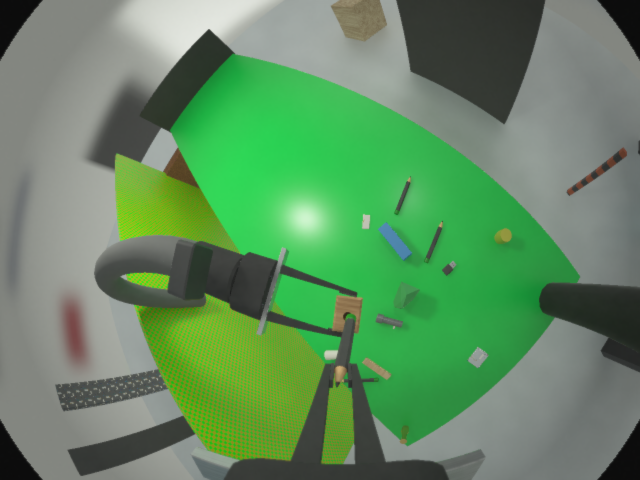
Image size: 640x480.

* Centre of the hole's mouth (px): [347, 316]
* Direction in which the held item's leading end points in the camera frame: [0.21, -0.13, 0.97]
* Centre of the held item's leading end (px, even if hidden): [351, 317]
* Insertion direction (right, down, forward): [0.14, 0.23, 0.96]
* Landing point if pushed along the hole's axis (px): [351, 315]
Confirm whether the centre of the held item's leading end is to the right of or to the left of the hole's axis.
Right
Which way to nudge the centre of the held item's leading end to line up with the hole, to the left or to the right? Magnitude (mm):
4.0 mm left
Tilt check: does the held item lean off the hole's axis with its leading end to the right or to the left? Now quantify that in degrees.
4.4° right
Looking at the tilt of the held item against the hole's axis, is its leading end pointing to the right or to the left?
Right
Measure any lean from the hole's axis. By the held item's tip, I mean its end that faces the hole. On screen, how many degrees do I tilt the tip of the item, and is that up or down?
20.8°, down
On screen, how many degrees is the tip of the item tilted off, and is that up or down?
20.8°, up
